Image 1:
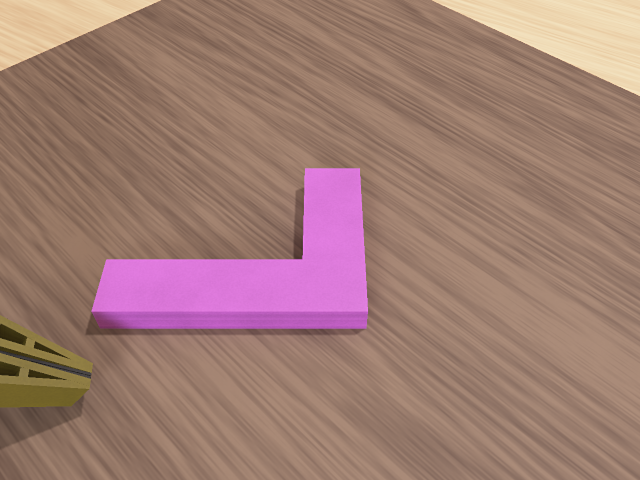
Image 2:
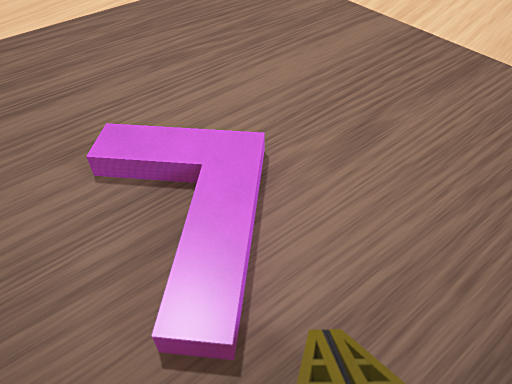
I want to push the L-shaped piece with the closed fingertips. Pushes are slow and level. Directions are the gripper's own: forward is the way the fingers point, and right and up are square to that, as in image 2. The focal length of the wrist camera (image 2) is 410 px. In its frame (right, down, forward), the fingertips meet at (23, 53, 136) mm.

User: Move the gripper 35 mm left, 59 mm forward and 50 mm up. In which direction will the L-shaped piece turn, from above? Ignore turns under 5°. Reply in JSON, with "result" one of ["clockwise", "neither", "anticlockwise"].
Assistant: {"result": "neither"}
